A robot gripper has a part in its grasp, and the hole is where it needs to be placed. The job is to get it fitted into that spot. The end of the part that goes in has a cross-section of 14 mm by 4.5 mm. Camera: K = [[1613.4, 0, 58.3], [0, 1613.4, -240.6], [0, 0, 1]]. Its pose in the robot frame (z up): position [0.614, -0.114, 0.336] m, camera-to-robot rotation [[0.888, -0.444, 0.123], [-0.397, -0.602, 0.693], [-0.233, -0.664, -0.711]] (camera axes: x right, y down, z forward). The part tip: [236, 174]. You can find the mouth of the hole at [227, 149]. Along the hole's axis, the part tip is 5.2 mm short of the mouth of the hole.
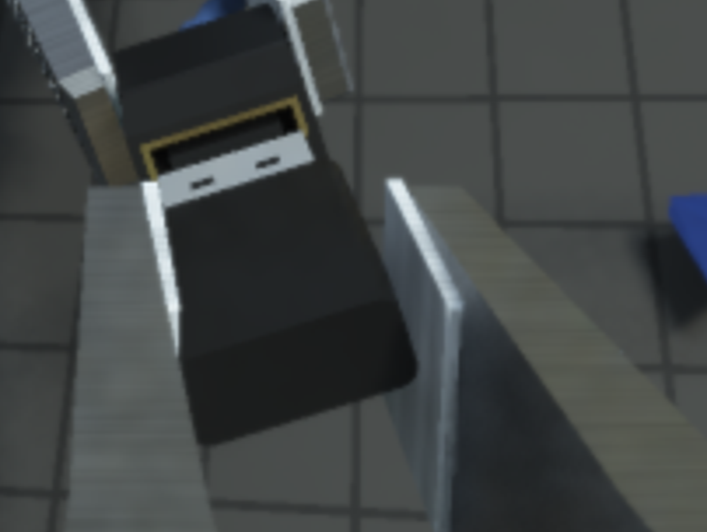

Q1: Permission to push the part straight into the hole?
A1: Yes. It's lined up and straight, so guide it straight in.

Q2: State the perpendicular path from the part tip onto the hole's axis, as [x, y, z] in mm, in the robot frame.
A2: [-0.1, 0.1, 0.1]

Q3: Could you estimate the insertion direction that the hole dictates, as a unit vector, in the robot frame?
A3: [0.19, 0.80, -0.57]

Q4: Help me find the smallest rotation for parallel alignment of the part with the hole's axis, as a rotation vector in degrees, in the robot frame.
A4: [0, 0, 0]
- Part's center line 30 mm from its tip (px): [288, 352]
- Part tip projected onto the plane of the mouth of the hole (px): [229, 150]
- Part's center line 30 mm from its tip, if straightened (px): [287, 351]
